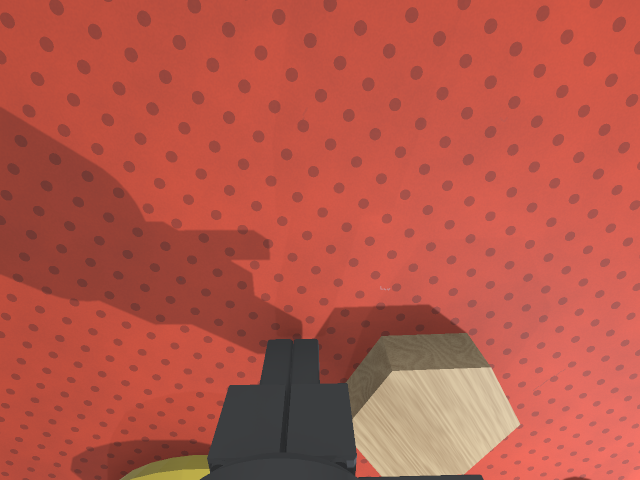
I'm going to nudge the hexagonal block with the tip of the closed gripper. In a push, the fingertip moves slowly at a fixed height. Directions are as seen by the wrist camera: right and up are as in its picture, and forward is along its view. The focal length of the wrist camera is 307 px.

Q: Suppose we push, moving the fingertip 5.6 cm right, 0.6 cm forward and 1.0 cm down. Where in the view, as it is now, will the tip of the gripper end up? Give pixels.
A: (401, 370)

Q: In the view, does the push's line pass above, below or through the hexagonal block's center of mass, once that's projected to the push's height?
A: Above it

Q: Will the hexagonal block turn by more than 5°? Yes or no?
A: Yes
